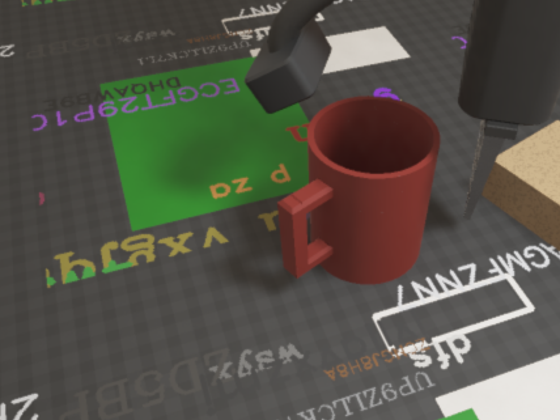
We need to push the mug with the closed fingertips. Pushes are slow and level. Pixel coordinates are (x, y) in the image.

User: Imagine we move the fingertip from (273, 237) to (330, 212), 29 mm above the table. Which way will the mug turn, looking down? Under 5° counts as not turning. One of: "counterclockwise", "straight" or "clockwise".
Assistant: clockwise
